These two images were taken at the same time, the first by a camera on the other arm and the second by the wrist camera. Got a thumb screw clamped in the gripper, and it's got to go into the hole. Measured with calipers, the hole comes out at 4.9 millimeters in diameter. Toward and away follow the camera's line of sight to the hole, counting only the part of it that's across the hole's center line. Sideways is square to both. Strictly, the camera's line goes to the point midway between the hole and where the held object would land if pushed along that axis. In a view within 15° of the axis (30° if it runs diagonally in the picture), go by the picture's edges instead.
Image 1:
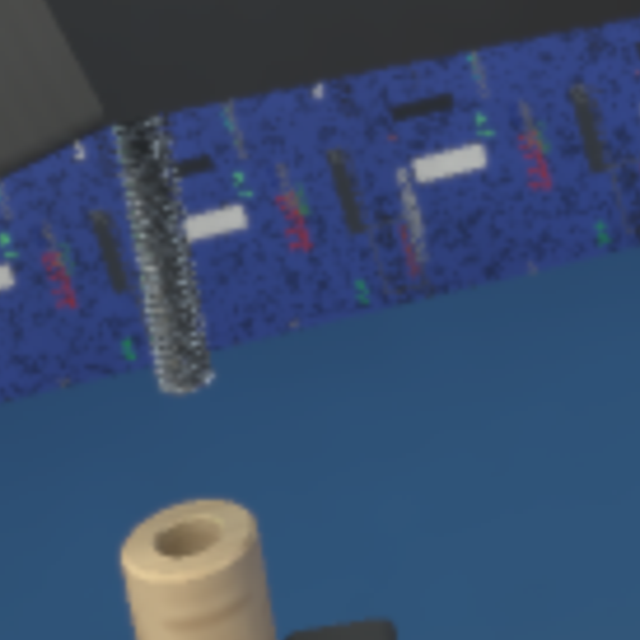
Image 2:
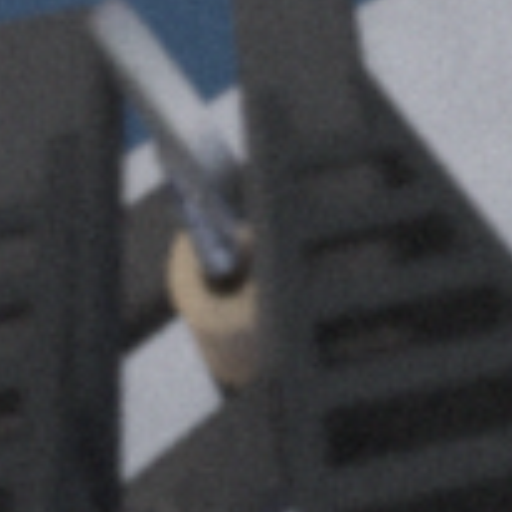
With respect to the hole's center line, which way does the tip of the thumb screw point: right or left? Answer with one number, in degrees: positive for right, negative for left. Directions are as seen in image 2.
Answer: 0

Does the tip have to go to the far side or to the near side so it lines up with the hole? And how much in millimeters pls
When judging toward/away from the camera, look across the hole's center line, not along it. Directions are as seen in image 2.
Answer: Far side, 1.9 mm

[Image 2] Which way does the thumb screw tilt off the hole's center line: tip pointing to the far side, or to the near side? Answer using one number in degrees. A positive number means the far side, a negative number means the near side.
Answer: 0

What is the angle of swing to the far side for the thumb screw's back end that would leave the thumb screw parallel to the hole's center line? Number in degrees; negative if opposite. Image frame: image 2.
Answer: 0
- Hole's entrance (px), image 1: (188, 535)
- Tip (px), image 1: (186, 382)
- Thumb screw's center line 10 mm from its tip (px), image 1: (163, 250)
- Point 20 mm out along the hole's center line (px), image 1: (142, 279)
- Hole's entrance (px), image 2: (227, 265)
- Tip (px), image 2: (217, 246)
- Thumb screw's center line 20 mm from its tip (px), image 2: (186, 159)
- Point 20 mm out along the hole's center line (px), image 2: (200, 187)
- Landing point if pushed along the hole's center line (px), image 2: (232, 289)
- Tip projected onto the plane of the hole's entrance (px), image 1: (213, 534)

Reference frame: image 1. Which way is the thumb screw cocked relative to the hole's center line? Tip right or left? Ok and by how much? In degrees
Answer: 0°

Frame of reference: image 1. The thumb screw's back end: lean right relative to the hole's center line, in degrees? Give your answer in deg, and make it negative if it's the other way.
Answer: 0
